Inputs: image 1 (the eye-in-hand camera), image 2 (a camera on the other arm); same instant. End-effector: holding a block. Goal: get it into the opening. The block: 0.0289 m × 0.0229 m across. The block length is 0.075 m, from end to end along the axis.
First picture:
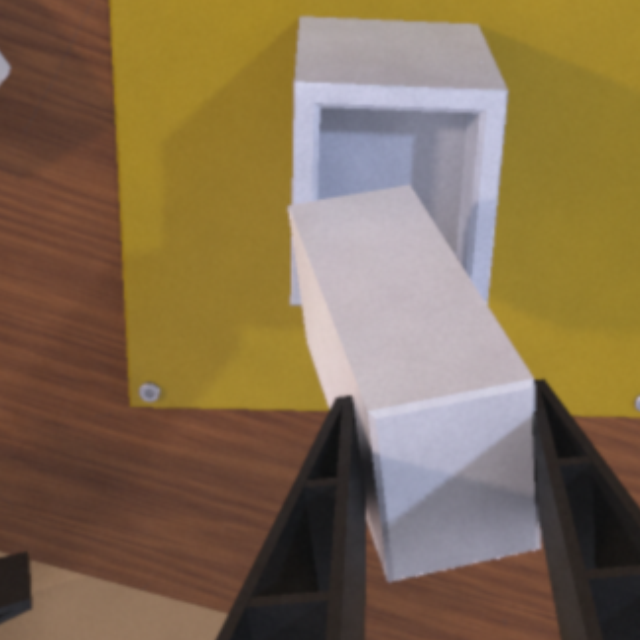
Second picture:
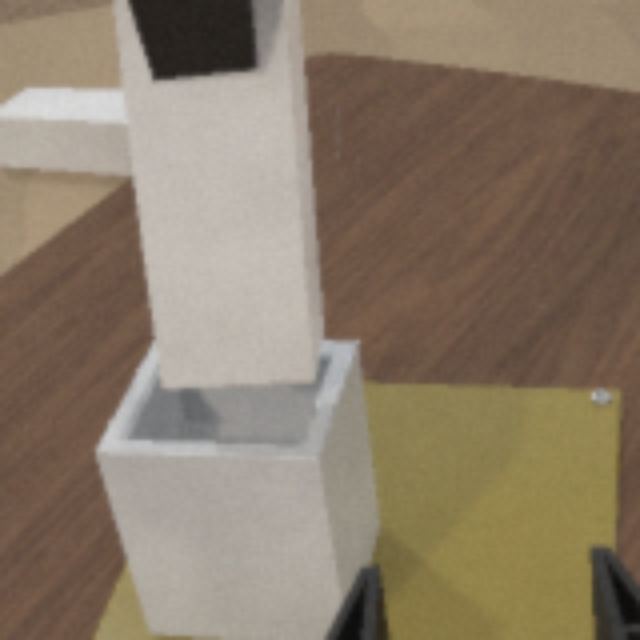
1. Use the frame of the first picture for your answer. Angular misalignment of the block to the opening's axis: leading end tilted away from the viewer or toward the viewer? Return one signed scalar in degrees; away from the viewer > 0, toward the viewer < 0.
-1
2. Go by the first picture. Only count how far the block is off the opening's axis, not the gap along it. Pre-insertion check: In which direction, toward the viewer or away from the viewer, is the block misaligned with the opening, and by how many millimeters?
Away from the viewer, 6 mm
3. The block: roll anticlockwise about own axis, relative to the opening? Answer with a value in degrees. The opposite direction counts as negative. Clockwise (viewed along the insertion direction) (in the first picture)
8
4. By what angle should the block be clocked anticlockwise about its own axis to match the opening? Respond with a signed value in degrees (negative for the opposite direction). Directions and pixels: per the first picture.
-8
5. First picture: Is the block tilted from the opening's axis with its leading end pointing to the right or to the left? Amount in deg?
10 degrees left
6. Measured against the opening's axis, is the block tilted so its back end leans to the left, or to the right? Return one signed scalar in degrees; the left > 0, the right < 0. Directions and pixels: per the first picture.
-10
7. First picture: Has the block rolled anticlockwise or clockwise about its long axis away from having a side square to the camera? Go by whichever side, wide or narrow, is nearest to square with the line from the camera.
clockwise
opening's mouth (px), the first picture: [395, 202]
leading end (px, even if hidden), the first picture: [356, 264]
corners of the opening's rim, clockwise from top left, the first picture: [319, 109], [480, 115], [465, 289], [315, 284]
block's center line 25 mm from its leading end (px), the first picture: [384, 323]
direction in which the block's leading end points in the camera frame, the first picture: [-0.22, -0.46, 0.86]
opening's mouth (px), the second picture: [230, 393]
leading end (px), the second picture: [246, 362]
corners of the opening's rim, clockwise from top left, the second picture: [169, 350], [331, 352], [299, 442], [124, 436]
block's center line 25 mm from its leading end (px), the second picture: [233, 241]
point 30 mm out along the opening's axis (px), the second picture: [206, 268]
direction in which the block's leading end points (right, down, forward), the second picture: [0.03, 0.85, 0.52]
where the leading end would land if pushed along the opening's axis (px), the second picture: [256, 416]
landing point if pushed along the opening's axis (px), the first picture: [355, 236]
